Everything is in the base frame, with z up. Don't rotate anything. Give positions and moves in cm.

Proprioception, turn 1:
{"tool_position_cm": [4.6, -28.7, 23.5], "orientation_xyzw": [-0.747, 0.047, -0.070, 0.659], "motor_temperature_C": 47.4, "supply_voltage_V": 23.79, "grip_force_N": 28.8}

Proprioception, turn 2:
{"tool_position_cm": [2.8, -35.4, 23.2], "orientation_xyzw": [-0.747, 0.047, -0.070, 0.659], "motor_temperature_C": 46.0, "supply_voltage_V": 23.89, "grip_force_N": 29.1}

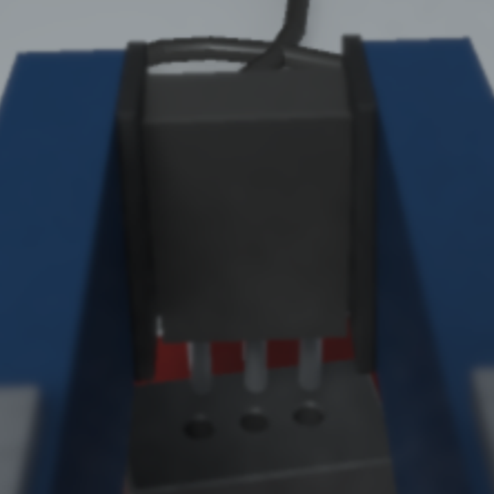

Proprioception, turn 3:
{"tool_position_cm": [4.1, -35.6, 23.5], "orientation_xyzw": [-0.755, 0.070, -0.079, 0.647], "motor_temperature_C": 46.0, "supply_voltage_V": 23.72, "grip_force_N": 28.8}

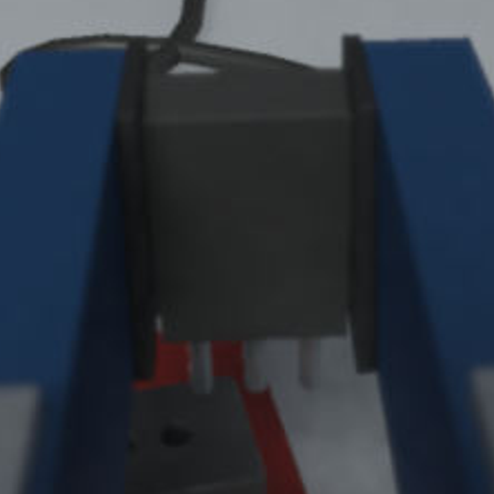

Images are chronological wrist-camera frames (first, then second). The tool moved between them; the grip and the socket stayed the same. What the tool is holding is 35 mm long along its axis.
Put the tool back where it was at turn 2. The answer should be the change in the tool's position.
[-1.3, 0.2, -0.3]

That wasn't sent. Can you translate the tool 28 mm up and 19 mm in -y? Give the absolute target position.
[4.1, -37.5, 26.3]
